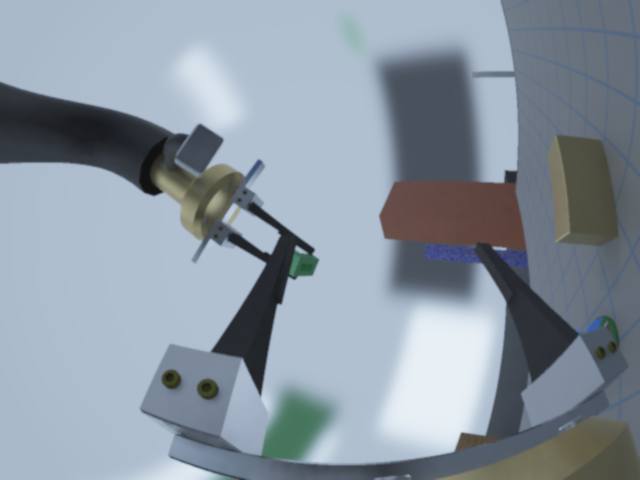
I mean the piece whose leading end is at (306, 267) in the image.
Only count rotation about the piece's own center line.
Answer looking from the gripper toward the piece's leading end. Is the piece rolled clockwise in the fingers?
Yes
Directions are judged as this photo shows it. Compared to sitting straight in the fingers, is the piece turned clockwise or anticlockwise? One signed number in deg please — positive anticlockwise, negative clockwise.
19
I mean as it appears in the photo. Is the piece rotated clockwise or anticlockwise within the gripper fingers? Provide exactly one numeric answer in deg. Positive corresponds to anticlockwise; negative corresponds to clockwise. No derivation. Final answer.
19
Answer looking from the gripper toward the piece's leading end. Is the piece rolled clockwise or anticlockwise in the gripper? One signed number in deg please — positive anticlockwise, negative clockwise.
-19
